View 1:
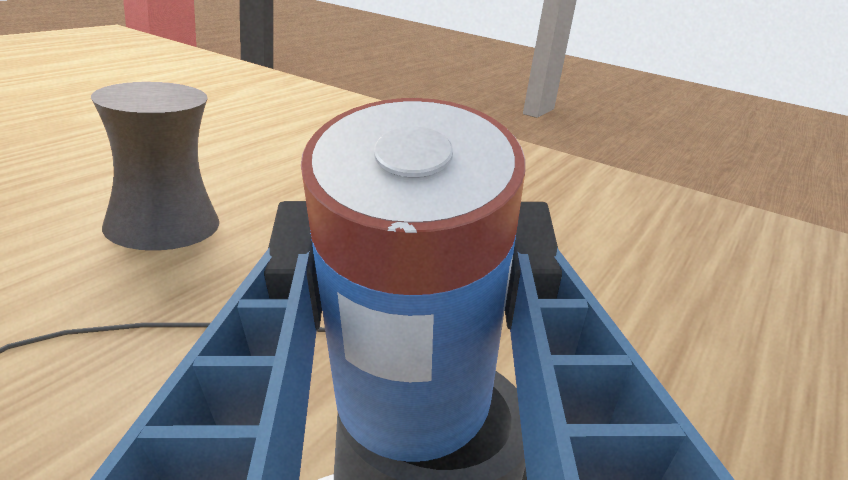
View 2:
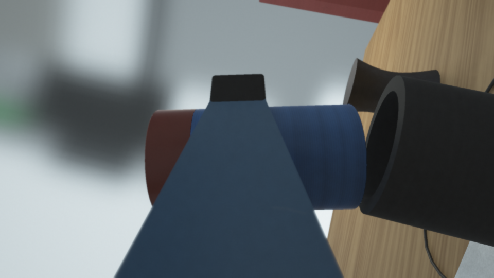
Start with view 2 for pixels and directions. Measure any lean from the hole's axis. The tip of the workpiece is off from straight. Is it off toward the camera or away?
away

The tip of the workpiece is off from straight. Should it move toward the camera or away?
toward

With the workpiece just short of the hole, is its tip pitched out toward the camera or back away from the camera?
Back away from the camera

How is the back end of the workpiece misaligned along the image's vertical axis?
Tilted down

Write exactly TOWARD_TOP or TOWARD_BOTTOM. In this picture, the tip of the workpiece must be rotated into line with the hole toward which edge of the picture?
TOWARD_BOTTOM

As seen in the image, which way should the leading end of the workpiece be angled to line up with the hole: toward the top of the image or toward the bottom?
bottom

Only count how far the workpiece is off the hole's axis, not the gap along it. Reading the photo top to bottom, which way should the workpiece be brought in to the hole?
Toward the top

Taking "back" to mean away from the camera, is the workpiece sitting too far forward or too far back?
too far back
